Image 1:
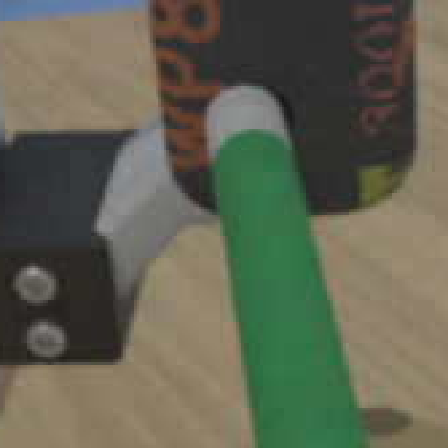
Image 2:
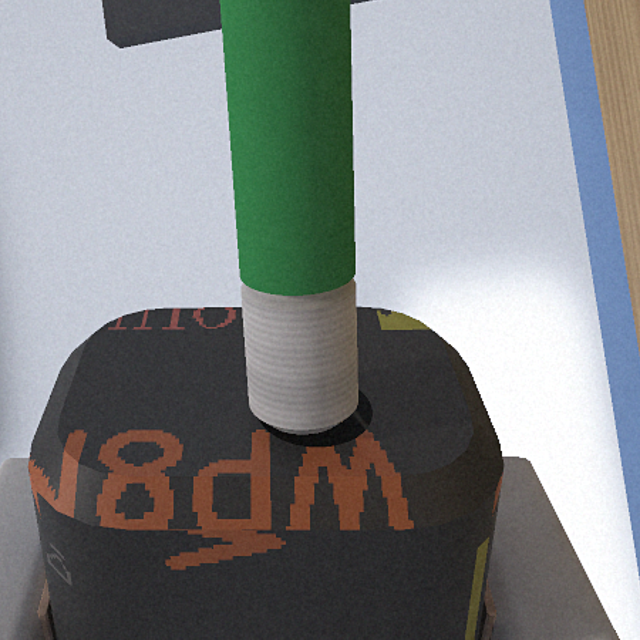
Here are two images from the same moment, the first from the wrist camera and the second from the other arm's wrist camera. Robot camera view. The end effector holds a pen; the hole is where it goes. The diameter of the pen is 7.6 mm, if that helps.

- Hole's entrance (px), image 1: [252, 121]
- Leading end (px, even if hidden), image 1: [243, 117]
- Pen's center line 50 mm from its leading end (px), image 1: [306, 419]
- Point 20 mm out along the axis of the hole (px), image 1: [254, 229]
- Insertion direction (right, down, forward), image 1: [-0.09, -0.52, 0.85]
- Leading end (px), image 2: [303, 411]
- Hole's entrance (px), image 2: [314, 408]
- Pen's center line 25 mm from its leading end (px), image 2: [287, 49]
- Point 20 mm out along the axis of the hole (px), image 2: [320, 141]
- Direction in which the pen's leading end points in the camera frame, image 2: [0.06, 0.94, 0.33]
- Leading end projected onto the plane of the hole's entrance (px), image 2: [303, 416]
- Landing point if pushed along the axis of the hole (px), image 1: [243, 115]
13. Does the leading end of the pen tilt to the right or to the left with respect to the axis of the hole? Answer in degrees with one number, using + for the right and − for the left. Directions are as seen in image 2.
+3
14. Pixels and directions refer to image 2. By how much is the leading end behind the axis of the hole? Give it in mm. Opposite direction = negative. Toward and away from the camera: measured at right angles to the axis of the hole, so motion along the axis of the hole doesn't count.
-1
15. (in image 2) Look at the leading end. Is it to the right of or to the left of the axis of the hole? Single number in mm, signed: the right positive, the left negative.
-1
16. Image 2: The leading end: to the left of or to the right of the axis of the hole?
Left
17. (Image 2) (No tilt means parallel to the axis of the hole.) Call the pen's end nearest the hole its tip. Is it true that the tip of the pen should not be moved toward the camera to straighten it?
Yes
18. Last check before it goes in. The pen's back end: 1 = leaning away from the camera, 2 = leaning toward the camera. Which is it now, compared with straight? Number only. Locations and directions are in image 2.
1
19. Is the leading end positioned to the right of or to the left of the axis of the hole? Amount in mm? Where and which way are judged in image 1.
Left, 1 mm
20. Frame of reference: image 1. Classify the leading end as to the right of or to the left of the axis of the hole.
Left
